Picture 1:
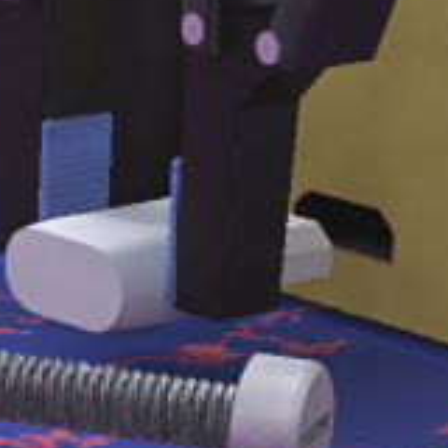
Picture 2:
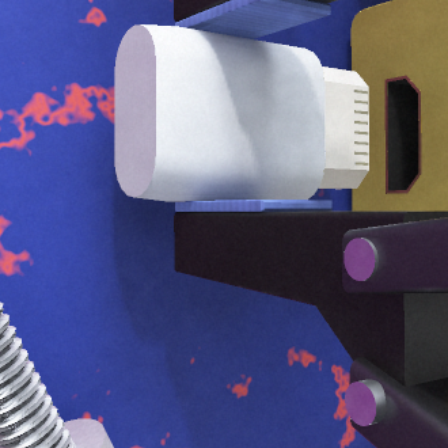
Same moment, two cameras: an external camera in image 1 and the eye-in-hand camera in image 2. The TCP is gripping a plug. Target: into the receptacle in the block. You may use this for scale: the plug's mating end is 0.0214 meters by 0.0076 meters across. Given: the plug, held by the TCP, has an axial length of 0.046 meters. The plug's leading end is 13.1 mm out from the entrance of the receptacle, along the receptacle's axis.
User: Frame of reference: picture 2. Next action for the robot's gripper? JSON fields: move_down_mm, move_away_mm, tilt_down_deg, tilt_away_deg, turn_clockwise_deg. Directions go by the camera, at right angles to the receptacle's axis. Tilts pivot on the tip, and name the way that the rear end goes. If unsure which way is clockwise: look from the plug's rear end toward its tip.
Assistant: {"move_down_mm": 0.0, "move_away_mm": 0.0, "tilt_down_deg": 0, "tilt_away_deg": 0, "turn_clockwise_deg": 0}

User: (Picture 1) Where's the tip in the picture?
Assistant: (283, 235)

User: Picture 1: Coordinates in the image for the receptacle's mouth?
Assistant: (342, 223)

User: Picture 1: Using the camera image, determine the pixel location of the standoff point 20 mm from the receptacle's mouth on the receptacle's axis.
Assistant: (251, 241)

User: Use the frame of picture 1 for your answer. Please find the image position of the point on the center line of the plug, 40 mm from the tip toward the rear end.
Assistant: (90, 273)

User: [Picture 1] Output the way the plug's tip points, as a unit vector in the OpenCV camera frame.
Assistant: [0.73, -0.15, 0.66]

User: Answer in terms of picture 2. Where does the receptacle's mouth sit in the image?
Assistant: (402, 134)

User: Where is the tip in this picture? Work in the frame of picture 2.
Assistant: (354, 130)

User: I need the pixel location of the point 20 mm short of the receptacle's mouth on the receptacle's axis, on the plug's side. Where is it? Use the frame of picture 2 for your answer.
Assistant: (327, 128)

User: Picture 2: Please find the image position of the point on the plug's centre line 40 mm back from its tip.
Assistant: (167, 114)

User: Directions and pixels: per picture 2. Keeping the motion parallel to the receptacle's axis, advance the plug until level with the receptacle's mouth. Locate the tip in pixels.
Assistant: (402, 134)

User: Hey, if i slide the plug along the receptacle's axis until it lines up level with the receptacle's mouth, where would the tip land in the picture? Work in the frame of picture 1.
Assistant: (342, 223)

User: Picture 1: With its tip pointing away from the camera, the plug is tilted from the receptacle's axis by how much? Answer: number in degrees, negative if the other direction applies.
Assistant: 0
